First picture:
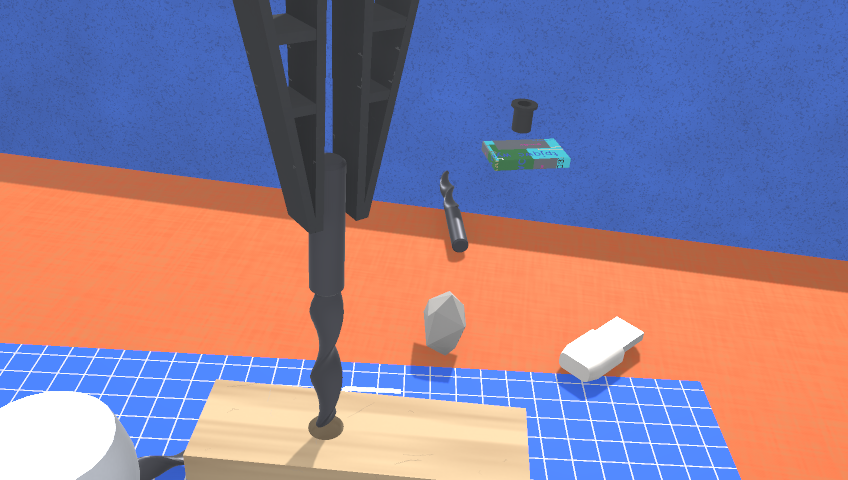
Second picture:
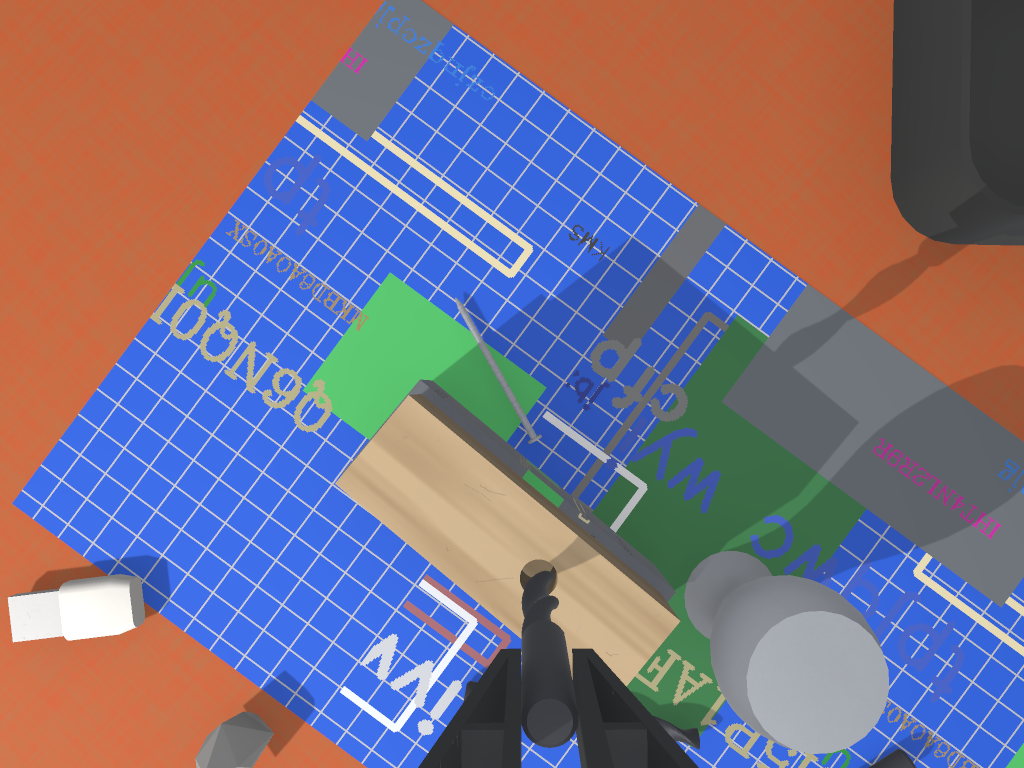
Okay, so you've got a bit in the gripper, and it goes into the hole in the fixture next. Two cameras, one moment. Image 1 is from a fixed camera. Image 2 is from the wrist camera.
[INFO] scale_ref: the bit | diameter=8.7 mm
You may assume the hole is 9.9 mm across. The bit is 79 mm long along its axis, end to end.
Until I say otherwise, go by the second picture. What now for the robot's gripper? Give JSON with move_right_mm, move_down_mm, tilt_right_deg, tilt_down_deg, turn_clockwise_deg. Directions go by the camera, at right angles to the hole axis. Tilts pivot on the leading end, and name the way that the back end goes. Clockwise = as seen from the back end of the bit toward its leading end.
{"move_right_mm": 0.1, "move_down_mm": 0.0, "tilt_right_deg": 1, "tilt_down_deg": 0, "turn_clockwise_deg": 0}
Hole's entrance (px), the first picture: (326, 426)
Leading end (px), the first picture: (326, 417)
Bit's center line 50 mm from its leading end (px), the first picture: (326, 266)
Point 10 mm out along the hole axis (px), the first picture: (325, 400)
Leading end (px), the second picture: (538, 582)
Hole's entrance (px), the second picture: (538, 578)
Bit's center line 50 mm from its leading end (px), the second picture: (544, 652)
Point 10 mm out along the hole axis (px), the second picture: (540, 588)
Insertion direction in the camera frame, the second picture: [0.00, 0.01, 1.00]
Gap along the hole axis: 4 mm
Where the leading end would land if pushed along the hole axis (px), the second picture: (538, 578)
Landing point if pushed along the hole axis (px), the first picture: (326, 426)
